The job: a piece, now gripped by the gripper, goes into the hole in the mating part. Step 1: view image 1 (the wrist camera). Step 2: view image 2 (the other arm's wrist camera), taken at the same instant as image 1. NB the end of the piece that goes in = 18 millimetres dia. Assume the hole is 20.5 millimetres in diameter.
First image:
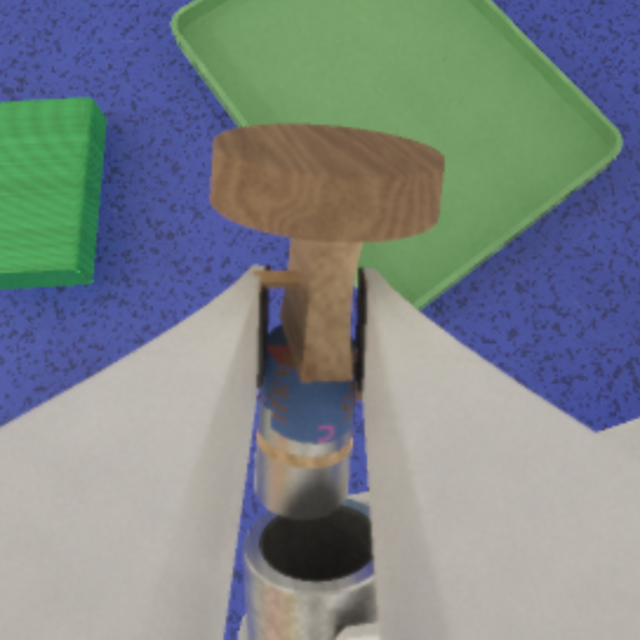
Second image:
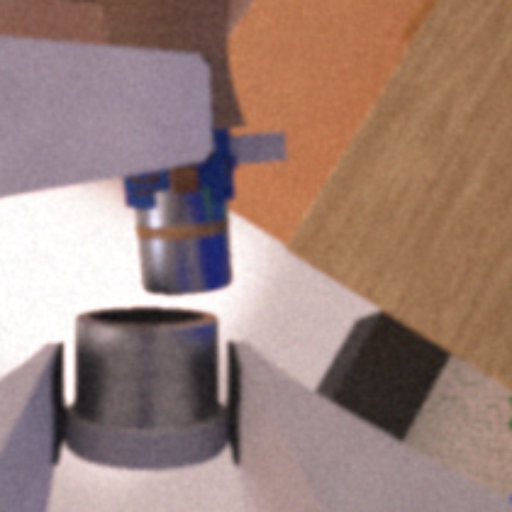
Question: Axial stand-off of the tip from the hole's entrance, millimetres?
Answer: 5.1 mm

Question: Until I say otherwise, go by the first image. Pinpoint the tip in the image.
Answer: (300, 489)

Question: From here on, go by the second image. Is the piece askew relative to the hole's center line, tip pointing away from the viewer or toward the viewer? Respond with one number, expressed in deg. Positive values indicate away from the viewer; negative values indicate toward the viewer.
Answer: 5

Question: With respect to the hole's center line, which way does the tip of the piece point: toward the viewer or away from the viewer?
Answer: away

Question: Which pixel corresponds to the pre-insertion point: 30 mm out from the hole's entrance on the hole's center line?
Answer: (146, 155)

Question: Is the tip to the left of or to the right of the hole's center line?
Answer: right

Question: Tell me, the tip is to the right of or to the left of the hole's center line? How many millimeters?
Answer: right, 7.7 mm

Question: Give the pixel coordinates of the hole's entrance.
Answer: (146, 315)

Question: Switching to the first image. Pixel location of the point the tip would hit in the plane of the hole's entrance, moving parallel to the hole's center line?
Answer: (301, 514)

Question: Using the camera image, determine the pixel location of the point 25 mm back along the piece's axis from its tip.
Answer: (310, 367)

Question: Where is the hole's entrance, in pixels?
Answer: (319, 539)

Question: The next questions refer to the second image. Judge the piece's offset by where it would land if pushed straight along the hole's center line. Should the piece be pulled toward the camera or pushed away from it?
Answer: pulled

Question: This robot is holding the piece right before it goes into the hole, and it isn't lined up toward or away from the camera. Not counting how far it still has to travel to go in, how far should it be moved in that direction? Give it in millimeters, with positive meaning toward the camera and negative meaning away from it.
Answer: +2.6 mm

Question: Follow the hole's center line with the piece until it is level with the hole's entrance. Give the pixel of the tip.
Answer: (187, 313)

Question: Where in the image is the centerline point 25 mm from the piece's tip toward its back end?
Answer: (176, 155)

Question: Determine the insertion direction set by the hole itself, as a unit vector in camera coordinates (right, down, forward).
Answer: [0.00, 1.00, 0.01]

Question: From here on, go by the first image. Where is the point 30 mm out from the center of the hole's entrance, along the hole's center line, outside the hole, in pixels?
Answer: (315, 380)

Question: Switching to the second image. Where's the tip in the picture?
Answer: (187, 286)

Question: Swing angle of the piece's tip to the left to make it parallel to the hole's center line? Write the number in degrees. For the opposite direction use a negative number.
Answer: 5

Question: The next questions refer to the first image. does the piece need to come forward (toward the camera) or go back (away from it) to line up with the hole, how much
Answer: forward, 7.4 mm

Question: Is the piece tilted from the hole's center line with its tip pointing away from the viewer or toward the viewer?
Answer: away

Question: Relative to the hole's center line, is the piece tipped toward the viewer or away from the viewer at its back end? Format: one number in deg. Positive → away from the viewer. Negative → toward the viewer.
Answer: -4

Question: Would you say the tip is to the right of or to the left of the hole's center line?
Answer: left

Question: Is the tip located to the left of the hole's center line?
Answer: yes
